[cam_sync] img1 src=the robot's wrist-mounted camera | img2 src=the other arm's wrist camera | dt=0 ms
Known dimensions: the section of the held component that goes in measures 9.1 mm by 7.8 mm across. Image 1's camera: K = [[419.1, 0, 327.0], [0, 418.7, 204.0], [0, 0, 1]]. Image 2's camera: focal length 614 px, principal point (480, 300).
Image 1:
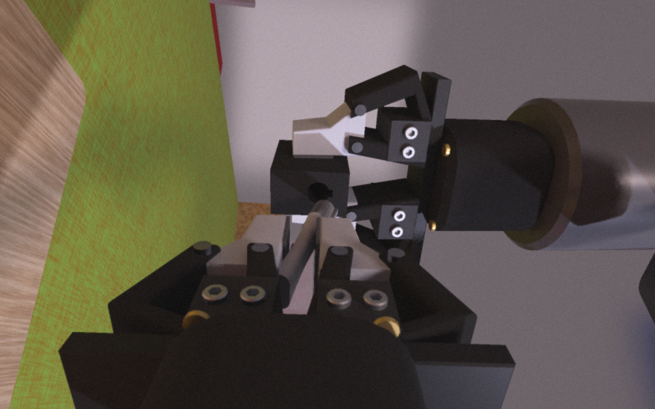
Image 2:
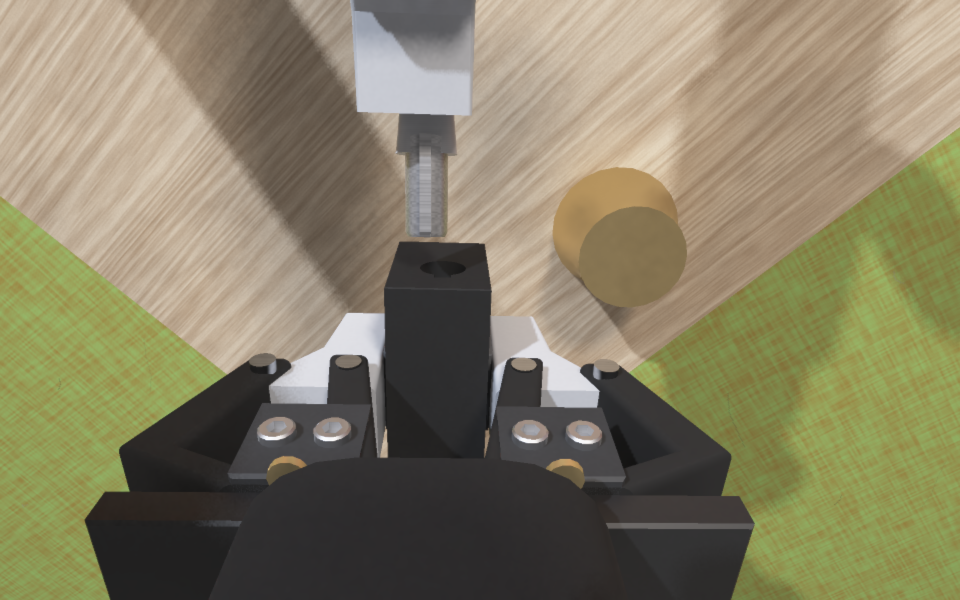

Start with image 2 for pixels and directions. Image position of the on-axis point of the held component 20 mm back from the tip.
(426, 125)

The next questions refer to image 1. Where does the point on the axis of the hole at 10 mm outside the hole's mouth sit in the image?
(317, 204)

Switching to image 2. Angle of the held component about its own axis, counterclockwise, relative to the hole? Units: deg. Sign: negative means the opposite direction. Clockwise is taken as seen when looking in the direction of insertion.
0.0

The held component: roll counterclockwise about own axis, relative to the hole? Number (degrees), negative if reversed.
0.0

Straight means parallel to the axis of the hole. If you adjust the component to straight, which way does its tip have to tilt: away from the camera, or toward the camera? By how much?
Away from the camera, 13.9 degrees

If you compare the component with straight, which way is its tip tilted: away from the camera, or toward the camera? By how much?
Toward the camera, 13.9 degrees

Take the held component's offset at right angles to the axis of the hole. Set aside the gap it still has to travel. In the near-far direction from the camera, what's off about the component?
It's too near the camera.

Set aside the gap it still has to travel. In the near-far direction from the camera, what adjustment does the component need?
Move it farther from the camera.

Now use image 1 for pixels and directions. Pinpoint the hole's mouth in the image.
(318, 193)

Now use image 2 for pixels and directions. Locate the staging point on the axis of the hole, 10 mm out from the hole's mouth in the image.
(443, 217)

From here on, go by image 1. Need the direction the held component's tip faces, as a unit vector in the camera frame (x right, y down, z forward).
[0.23, -0.42, 0.88]

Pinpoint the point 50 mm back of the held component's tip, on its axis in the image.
(282, 286)

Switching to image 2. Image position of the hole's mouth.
(443, 267)

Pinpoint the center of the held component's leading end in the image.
(426, 236)

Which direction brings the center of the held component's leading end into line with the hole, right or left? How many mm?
Right, 3.2 mm

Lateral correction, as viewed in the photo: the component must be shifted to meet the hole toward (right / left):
Right

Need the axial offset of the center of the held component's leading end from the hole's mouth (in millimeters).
6.9 mm

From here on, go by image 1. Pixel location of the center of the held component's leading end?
(324, 208)

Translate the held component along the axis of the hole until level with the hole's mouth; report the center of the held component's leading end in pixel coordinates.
(324, 200)

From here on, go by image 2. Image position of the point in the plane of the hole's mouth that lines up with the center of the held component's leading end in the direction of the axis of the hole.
(426, 272)

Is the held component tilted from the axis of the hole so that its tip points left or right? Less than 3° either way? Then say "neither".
neither
